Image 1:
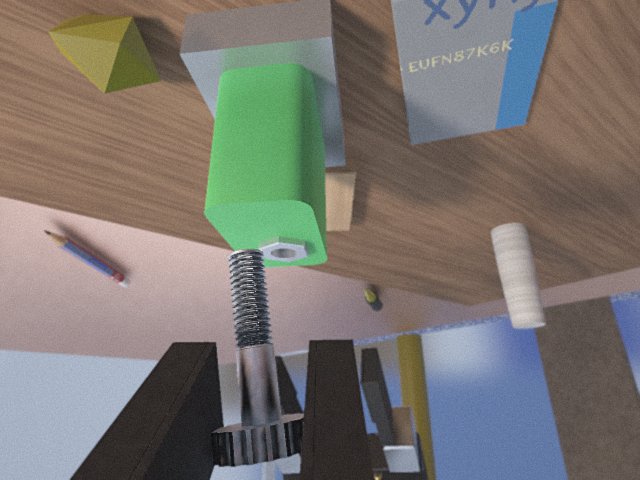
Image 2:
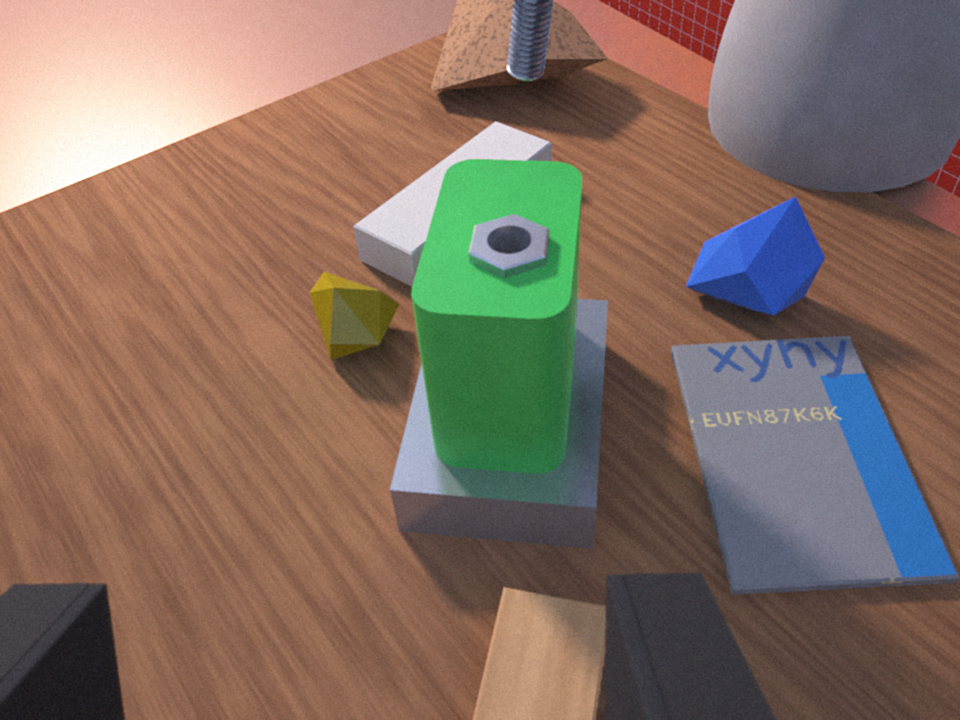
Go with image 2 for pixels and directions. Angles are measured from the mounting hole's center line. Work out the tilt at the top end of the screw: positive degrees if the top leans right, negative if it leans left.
+6.4°
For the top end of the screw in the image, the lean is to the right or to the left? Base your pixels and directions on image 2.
right
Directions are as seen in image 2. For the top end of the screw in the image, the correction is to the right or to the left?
left
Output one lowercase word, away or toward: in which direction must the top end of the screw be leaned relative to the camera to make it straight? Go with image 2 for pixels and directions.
away
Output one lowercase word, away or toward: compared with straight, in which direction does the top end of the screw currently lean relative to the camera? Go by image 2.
toward
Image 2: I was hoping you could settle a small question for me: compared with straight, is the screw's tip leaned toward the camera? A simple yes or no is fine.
No
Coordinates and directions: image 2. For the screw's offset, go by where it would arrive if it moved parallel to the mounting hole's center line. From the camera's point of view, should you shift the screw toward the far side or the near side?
The near side
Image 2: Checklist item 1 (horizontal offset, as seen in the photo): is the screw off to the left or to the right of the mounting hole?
Right
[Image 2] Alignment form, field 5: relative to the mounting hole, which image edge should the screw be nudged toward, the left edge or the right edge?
Left edge
